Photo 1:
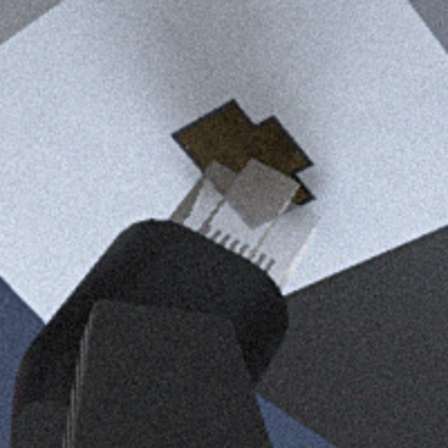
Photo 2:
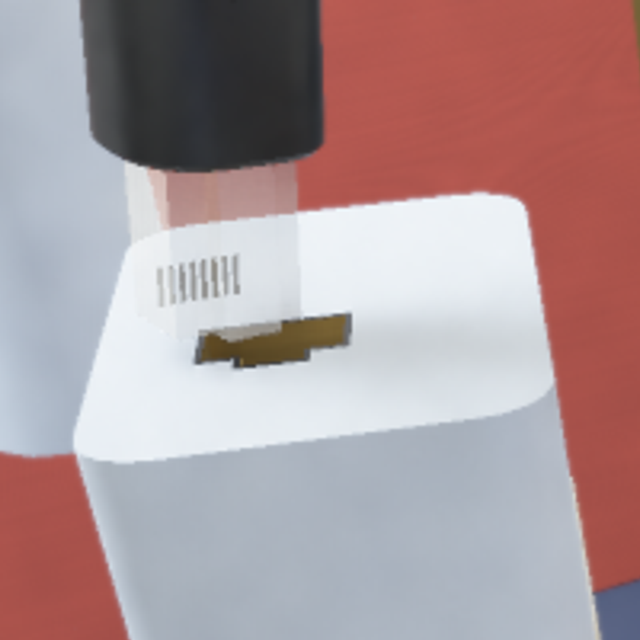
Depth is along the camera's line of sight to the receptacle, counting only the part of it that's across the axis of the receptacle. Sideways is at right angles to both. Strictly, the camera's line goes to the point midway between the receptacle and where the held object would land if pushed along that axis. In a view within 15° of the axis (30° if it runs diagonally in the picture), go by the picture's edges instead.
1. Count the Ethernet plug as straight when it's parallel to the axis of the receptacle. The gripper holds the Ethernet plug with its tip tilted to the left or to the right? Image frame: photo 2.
The tip is tilted to the left.

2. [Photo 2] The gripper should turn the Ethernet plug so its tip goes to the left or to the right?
So the tip goes to the right.

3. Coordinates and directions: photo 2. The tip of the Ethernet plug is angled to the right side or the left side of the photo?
It is angled to the left side.

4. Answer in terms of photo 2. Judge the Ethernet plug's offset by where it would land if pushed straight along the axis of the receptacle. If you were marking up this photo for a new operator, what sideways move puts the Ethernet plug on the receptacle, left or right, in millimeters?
Right, 4 mm

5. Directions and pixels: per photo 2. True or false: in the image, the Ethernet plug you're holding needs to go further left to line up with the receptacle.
False

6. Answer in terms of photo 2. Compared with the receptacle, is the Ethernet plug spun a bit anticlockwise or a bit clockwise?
anticlockwise

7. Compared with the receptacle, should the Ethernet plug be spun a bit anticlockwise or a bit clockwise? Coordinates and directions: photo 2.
clockwise

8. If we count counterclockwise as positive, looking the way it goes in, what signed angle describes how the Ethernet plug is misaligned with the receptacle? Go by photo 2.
33°
